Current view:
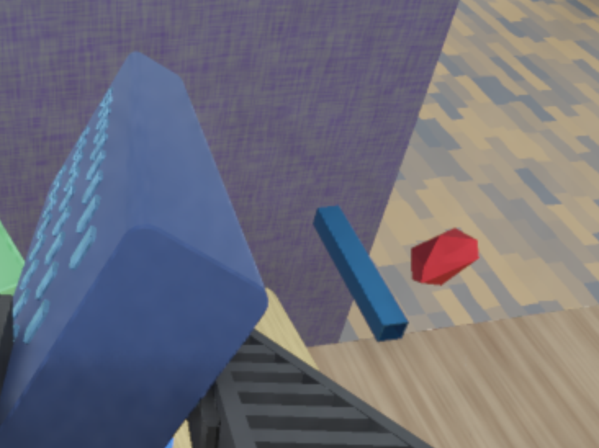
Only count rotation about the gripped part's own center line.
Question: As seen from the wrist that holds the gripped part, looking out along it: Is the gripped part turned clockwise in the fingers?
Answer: Yes

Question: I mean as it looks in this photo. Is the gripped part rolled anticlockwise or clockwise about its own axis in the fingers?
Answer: Clockwise
